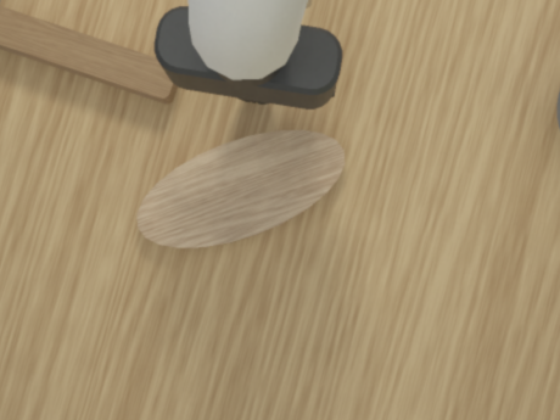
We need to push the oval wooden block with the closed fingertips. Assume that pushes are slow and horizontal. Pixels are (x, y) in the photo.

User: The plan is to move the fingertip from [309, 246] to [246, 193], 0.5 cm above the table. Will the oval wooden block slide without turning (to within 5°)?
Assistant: Yes.
